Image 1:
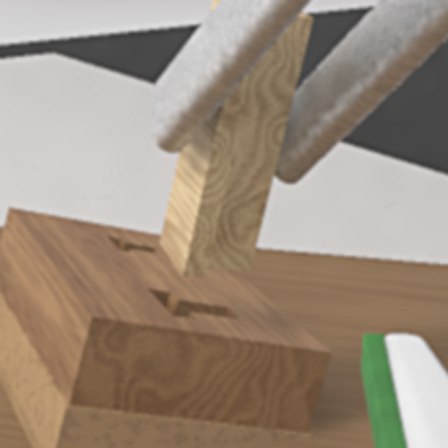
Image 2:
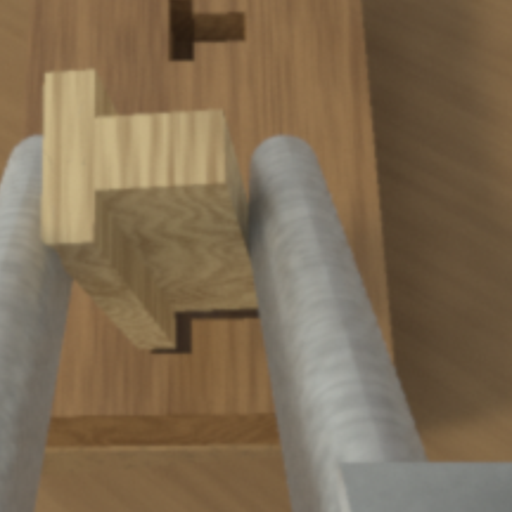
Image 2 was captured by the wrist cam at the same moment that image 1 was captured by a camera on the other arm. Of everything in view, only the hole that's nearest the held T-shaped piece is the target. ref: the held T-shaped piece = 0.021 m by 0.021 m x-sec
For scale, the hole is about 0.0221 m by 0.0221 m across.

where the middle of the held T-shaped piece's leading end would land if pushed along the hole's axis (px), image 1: (194, 310)
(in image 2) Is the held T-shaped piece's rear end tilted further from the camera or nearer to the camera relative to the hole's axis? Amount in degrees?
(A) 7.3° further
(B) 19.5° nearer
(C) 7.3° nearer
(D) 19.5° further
C
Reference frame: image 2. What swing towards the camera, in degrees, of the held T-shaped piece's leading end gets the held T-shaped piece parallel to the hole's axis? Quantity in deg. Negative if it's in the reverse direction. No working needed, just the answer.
7.3
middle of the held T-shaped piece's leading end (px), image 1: (208, 261)
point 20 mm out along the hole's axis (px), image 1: (216, 236)
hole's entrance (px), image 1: (197, 307)
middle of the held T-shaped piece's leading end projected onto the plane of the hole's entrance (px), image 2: (202, 311)
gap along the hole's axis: 13.7 mm
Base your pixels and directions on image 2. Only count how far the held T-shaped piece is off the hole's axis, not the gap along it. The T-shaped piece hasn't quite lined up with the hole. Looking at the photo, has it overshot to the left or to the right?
It has overshot to the left.
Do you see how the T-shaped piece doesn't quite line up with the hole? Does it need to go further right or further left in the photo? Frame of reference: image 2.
It needs to go further right.
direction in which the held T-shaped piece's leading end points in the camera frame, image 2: [0.14, 0.34, 0.93]
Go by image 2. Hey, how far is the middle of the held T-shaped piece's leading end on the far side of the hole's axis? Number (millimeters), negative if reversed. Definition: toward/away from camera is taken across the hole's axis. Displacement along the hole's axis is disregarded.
-3.3
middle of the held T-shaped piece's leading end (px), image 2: (200, 283)
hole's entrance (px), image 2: (213, 293)
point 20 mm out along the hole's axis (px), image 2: (211, 251)
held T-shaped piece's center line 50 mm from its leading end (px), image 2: (156, 197)
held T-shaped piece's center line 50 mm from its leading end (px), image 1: (250, 79)
